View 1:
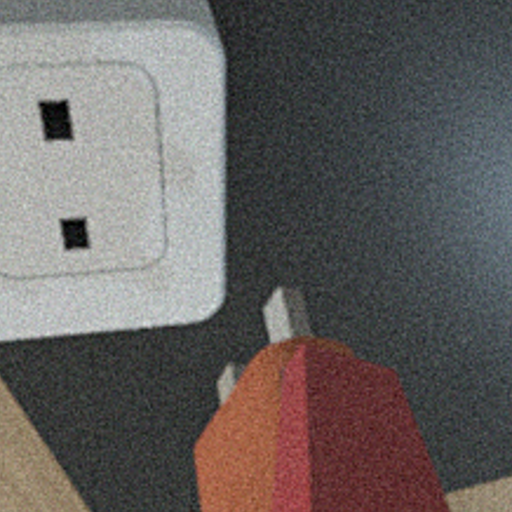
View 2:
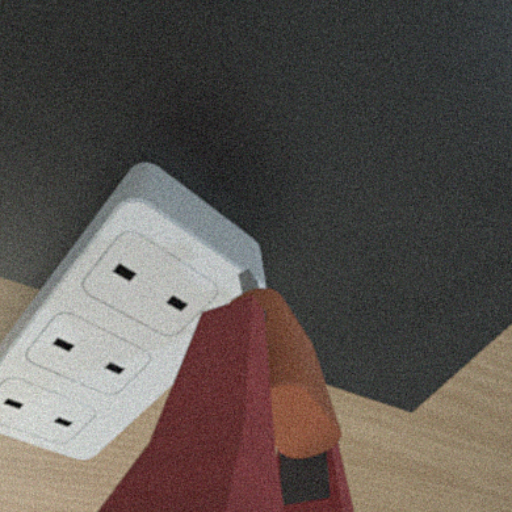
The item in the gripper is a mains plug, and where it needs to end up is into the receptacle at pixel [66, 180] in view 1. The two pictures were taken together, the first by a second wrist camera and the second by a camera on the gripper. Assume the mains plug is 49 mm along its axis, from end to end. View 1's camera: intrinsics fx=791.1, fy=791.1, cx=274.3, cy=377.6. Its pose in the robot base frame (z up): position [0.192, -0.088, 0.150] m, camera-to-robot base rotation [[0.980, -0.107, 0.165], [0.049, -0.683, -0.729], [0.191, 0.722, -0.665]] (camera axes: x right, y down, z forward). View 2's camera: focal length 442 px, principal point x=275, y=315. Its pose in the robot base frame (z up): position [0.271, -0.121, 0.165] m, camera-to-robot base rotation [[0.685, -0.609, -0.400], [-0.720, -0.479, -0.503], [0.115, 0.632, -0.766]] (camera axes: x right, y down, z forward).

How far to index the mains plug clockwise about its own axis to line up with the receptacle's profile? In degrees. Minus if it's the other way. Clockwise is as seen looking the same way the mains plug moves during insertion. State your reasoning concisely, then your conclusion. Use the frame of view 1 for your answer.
Across its tip, its midline runs from x=246, y=335 to x=265, y=338
Matched to the receptacle, that would run from x=245, y=337 to x=266, y=336
So it's rolled about 21° clockwise
=> -21
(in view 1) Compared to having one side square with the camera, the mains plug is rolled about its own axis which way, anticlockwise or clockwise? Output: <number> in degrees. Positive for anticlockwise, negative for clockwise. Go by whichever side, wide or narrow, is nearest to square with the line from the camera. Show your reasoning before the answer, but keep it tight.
Across its tip, its midline runs from x=246, y=335 to x=265, y=338
Square to the camera, that would run from x=245, y=339 to x=266, y=334
So it's rolled about 31° clockwise
=> -31
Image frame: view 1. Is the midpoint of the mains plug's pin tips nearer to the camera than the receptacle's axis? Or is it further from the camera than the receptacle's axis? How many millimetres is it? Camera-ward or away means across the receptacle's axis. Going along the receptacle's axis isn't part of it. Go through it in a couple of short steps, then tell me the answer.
View 1: tip at x=256, y=336, receptacle at x=66, y=180
View 2: tip at x=262, y=298, receptacle at x=151, y=288
Let g be the gap along the axis, d the offset away from view 1's camera, and s the offset to the right in view 1
s ≈ 28.5 mm
In view 1 it looks 26.7 mm out along the axis: 0.54 g + 0.83 d - 0.16 s = 26.7
In view 2 it looks 35.5 mm across the axis (right is positive): 0.93 d + 0.38 s = 35.5
Solving: g = 17.1 mm, d = 26.5 mm
=> Further, 26.5 mm
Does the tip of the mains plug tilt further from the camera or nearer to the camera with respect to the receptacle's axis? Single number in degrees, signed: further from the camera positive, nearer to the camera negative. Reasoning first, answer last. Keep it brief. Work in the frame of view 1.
If it were straight, the mains plug would be seen about 45° from end-on
It's seen about 52° from end-on
Its rear end leans 52 - 45 = 7° further from the camera, so its tip points nearer to the camera
=> -7
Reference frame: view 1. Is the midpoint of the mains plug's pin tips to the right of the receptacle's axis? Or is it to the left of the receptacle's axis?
Right
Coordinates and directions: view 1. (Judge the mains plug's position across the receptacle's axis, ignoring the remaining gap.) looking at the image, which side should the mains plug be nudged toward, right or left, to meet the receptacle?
left
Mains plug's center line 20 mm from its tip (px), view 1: x=274, y=428
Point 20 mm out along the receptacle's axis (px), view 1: x=68, y=254
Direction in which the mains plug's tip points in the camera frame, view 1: [-0.17, -0.80, 0.57]
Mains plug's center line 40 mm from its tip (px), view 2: x=288, y=397
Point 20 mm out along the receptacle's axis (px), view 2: x=145, y=324
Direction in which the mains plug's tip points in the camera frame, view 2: [-0.19, -0.70, 0.69]
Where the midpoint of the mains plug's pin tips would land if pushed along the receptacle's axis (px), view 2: x=258, y=270
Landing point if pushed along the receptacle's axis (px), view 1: x=241, y=278
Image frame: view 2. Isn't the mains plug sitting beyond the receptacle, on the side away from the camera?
No
